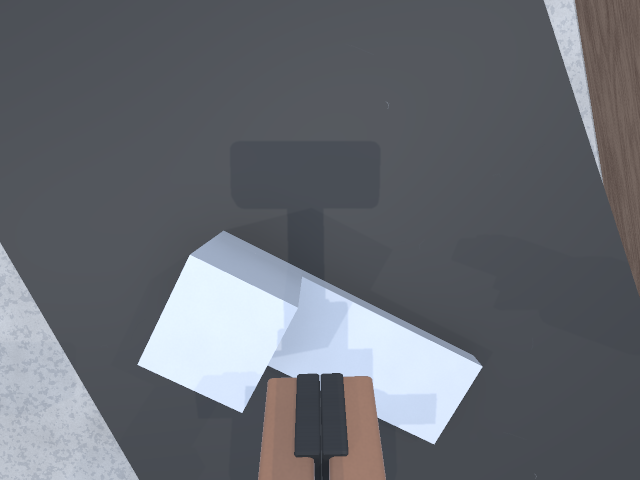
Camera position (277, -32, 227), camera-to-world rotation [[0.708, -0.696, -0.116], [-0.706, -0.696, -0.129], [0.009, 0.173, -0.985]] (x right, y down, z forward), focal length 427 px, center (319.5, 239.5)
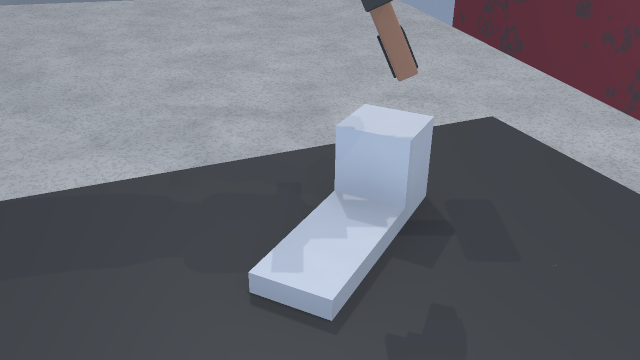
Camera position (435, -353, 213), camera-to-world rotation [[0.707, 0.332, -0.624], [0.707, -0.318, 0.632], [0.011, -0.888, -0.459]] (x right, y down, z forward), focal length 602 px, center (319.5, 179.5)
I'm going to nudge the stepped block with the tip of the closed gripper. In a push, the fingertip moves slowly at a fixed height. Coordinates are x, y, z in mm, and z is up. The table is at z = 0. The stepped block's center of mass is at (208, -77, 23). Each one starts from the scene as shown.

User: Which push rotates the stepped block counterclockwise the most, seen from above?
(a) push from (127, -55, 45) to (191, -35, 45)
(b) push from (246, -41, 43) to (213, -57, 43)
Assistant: (b)
